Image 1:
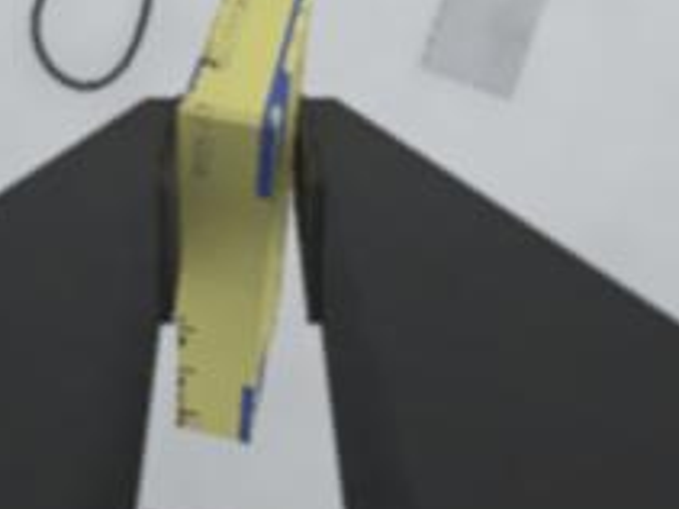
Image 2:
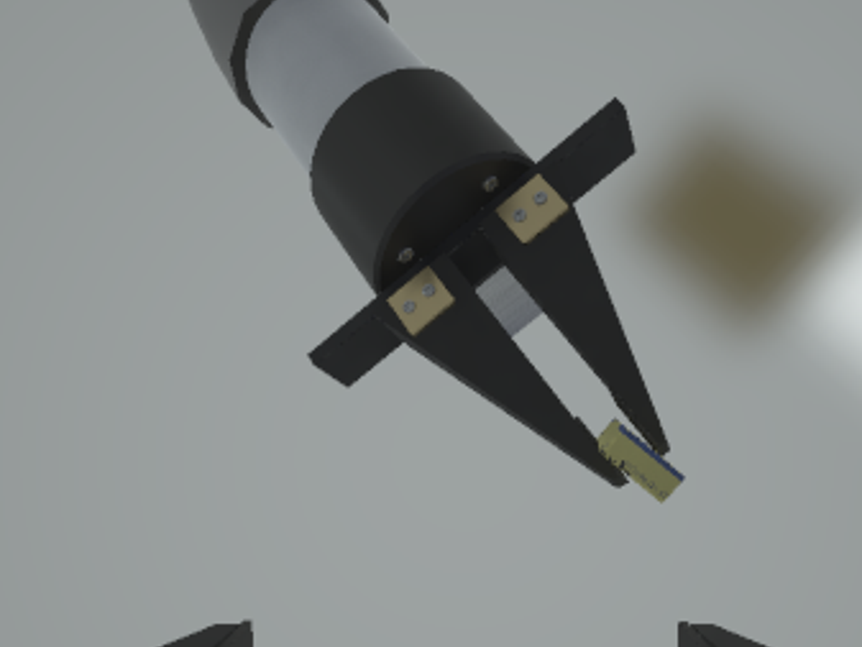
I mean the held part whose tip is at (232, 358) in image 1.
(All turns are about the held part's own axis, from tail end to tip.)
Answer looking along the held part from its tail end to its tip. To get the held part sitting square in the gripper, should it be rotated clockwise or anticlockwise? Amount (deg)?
13° anticlockwise

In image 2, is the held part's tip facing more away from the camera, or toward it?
toward
